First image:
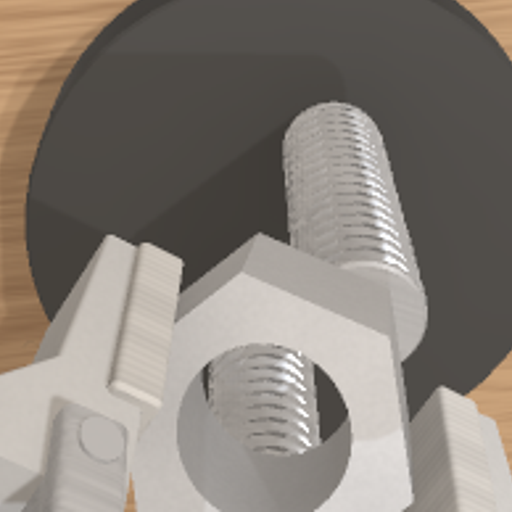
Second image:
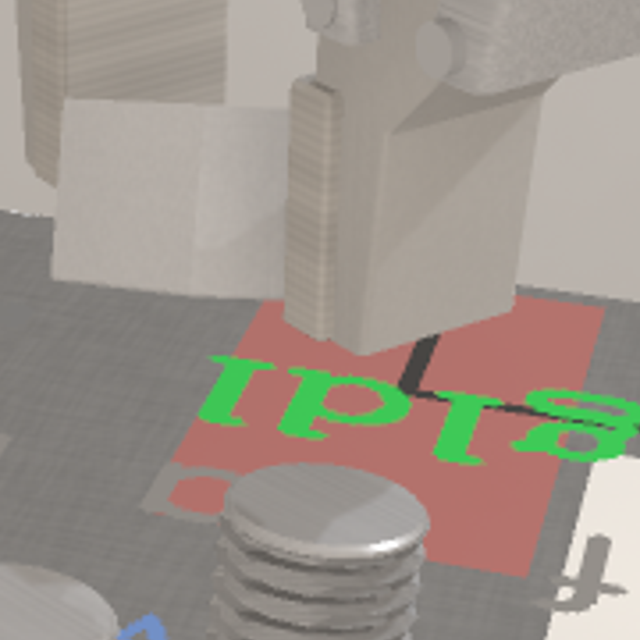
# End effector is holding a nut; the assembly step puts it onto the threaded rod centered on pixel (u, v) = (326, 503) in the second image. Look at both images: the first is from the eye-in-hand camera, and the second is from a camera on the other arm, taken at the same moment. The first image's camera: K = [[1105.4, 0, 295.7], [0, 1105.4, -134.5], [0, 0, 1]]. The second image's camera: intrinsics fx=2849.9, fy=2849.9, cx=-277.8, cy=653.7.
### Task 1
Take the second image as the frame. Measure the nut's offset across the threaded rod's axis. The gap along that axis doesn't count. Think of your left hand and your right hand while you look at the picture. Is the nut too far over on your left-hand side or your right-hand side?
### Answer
It's too far over on the left-hand side.
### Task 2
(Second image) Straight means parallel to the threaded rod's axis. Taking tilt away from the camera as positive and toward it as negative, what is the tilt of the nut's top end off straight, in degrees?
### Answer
+18°
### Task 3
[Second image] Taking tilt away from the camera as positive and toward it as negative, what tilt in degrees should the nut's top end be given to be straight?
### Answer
-18°
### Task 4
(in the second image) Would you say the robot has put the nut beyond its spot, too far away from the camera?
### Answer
Yes
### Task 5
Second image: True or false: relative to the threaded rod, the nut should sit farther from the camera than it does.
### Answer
False
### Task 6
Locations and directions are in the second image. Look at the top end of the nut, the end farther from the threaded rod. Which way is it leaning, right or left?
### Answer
Left
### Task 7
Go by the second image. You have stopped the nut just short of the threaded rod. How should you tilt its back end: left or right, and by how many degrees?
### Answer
Right, 2°
